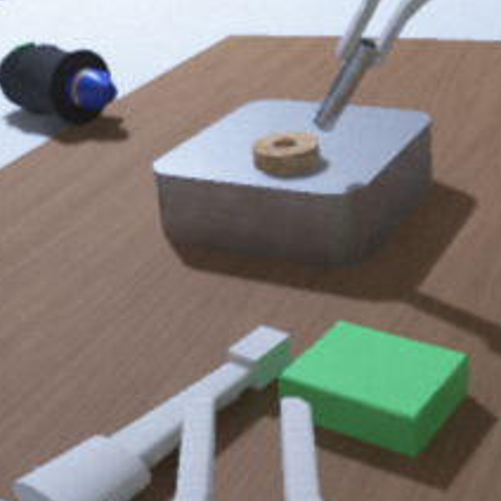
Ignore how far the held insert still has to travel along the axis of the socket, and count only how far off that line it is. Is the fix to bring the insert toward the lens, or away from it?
Away from the lens, 11 mm.

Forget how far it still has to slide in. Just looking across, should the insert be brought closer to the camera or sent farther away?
farther away

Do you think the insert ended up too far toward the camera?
Yes

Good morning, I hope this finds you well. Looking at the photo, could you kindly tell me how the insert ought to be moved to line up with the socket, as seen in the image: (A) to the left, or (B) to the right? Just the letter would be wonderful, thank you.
A

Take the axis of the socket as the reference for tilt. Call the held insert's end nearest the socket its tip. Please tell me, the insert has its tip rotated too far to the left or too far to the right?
Too far to the left.

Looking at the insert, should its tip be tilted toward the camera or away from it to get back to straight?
toward

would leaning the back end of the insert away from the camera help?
yes

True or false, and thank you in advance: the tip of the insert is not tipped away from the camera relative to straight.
False
